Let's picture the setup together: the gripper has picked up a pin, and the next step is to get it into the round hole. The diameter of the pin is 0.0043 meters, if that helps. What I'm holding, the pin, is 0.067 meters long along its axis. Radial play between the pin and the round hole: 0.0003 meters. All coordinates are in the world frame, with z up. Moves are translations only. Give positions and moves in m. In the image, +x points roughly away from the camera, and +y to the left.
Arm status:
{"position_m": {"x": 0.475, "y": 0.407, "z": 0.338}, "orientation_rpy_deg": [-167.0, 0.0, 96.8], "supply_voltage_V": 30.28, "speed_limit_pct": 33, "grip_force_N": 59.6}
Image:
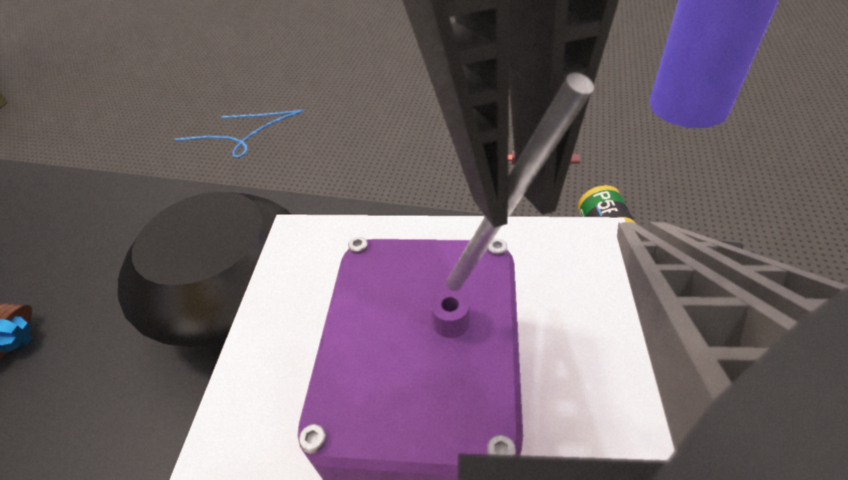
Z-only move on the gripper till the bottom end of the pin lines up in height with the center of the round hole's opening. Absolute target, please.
{"x": 0.475, "y": 0.407, "z": 0.329}
